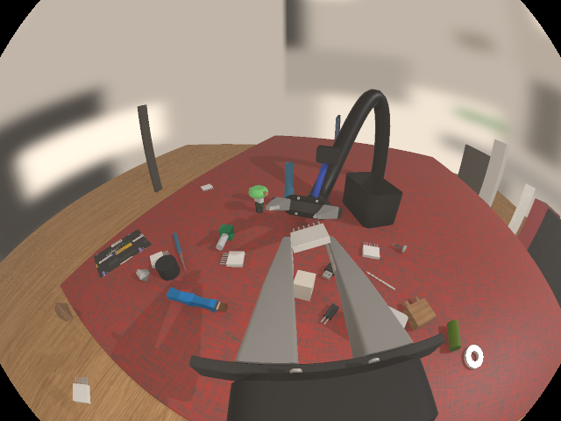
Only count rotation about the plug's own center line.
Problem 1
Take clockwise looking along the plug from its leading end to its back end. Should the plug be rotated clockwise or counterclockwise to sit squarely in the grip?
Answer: Counterclockwise

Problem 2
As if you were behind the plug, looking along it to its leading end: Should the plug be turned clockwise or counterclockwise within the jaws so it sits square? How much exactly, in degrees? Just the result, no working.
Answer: Clockwise, 17°

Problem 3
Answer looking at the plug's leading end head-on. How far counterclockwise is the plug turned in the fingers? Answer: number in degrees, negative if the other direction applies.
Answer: -17

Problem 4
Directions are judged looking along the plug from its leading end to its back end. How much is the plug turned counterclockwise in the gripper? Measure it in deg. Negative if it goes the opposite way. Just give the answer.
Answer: -17

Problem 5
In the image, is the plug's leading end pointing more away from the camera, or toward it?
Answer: Away
